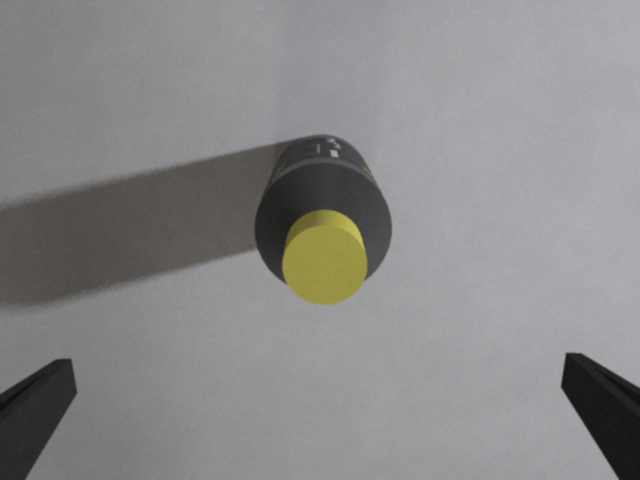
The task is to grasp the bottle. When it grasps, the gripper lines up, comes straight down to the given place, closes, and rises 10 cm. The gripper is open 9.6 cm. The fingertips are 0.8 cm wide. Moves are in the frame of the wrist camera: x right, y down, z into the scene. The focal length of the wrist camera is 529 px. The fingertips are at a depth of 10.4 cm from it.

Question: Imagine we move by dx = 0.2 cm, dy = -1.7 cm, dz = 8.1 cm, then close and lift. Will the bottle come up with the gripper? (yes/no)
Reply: yes
